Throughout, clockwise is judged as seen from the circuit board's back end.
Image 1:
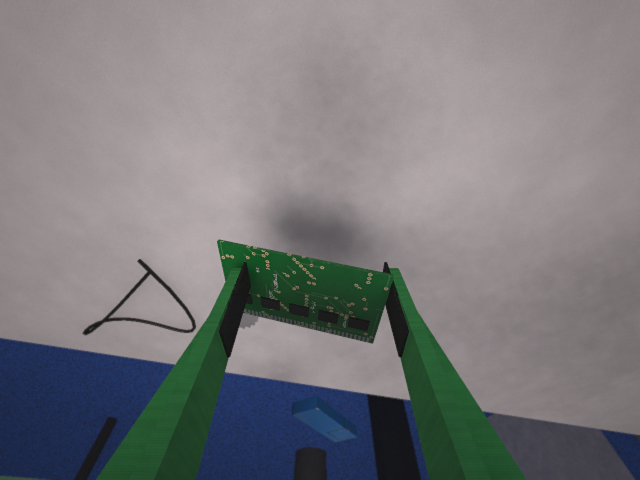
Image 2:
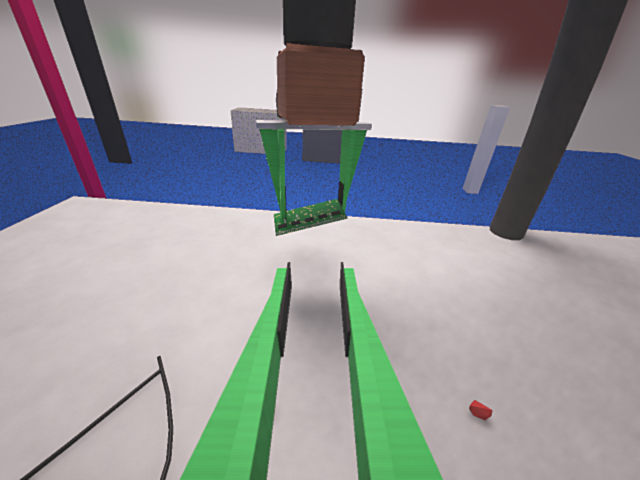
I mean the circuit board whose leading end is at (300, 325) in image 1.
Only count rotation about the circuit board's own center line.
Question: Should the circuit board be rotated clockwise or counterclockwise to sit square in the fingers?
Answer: Counterclockwise
